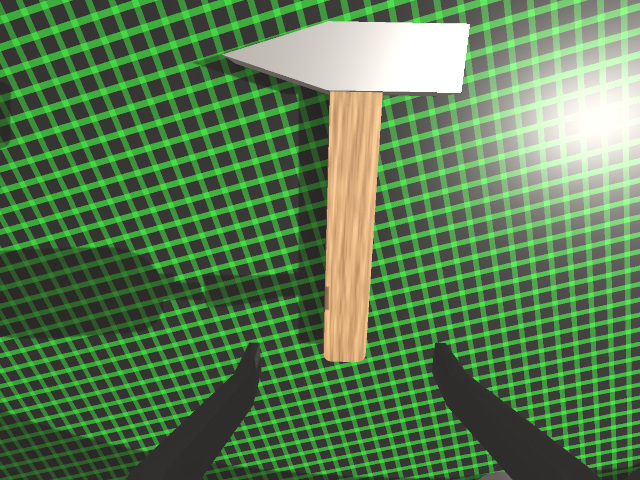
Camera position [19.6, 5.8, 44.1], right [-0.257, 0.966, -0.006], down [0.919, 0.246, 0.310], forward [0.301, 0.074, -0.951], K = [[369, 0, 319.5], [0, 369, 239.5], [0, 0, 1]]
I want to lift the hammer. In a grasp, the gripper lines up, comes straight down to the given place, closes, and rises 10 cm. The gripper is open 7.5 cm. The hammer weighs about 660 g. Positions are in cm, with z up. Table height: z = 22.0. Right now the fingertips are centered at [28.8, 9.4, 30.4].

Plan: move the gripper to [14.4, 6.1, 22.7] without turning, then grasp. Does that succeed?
No.

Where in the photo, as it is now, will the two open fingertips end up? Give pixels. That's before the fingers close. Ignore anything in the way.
[279, 17] and [426, 16]

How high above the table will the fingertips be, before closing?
0.7 cm

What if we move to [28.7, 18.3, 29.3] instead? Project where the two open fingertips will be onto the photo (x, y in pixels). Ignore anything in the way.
[444, 381] and [601, 381]

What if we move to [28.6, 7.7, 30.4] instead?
[223, 344] and [398, 344]

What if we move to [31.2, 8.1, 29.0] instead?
[229, 373] and [382, 373]

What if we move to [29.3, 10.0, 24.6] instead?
[283, 306] and [410, 306]
